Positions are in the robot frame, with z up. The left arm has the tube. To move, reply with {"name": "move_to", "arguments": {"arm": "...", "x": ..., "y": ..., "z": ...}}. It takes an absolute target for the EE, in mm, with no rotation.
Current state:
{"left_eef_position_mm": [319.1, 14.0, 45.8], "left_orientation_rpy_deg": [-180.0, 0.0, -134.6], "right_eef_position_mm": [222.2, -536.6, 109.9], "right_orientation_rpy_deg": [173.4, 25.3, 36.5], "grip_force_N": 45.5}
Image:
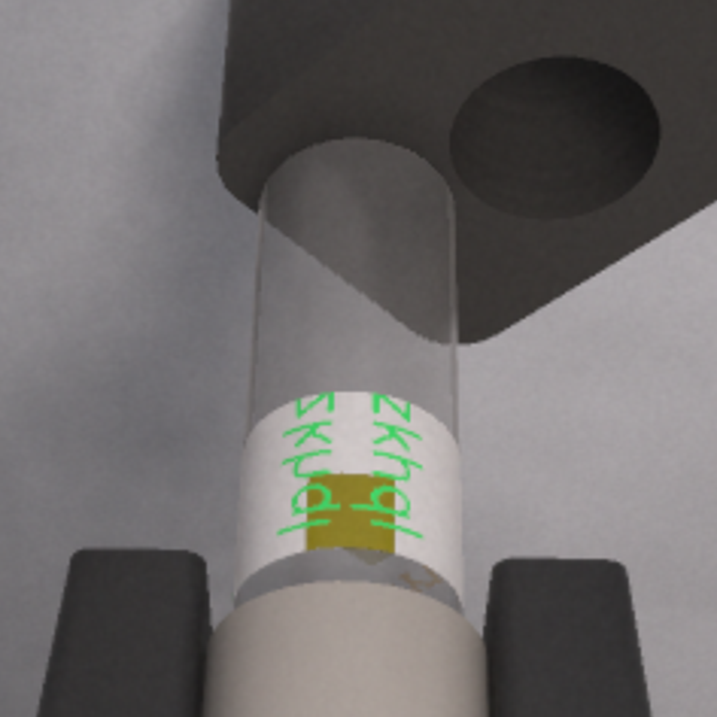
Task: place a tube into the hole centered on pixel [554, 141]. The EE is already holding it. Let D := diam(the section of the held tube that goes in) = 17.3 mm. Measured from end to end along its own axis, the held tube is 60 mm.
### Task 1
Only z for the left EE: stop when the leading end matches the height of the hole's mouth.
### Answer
{"name": "move_to", "arguments": {"arm": "left", "x": 319.1, "y": 14.0, "z": 44.3}}
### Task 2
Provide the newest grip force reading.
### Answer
45.5 N
